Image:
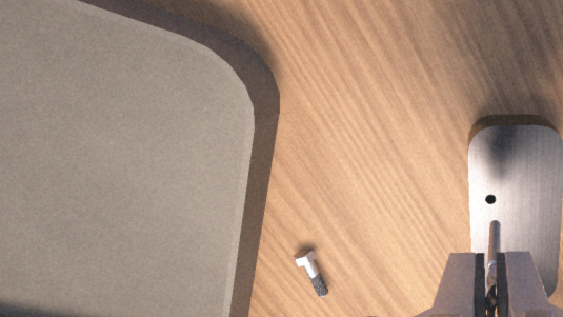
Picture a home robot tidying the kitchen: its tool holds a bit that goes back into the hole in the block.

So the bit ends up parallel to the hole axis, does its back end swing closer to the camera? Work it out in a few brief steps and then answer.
Leading end at (495, 224)
30 mm back along its center line: (493, 272)
If it were straight, that would be at (501, 267)
The difference has a component of 4.3 px farther from the camera
At about 2.81 px/mm, that's 4.3 / 2.81 = 1.5 mm
Its back end leans asin(1.5 / 30) = 3° that way, so its leading end points closer to the camera
Final answer: Yes
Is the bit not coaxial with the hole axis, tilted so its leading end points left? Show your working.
Leading end at (495, 224)
30 mm back along its center line: (493, 272)
If it were straight, that would be at (501, 267)
The difference has a component of 8.5 px left
At about 3.31 px/mm, that's 8.5 / 3.31 = 2.6 mm
Its back end leans asin(2.6 / 30) = 5° that way, so its leading end points right
Final answer: No
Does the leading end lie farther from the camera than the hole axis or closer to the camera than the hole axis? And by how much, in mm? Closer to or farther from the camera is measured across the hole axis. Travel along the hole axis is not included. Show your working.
Leading end at (495, 224), hole at (490, 199)
Gap along the axis ≈ 20.9 mm
Pushed straight in, it lands at (492, 201)
Its miss has a component of 1.9 px farther from the camera
Scale that way ≈ 2.33 px/mm
Offset = 1.9 / 2.33 = 0.8 mm
Final answer: Farther, 0.8 mm
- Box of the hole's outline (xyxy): [485, 194, 496, 204]
